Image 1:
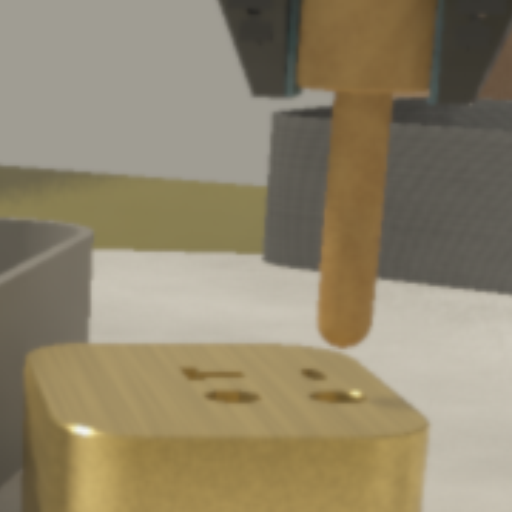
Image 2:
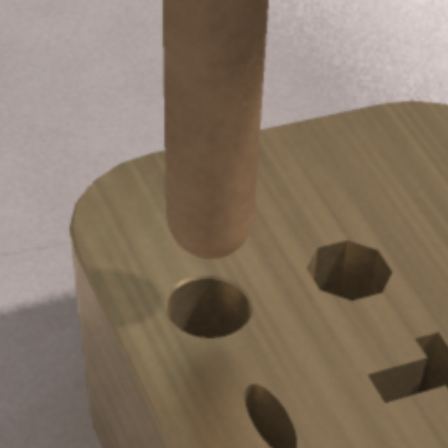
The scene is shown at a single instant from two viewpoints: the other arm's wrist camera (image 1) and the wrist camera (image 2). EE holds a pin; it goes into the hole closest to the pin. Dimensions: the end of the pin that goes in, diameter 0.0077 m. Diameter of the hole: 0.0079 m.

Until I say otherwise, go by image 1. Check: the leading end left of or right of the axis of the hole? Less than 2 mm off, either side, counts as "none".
none

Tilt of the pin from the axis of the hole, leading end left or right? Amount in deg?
0°

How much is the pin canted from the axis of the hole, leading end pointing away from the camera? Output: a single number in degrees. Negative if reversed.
0
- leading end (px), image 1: (342, 347)
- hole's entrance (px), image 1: (337, 396)
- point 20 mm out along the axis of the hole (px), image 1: (349, 252)
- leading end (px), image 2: (209, 247)
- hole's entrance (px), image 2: (208, 306)
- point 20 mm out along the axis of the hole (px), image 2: (213, 118)
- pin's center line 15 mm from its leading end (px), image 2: (213, 95)
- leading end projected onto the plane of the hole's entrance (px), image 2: (208, 305)
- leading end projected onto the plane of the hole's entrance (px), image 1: (338, 397)
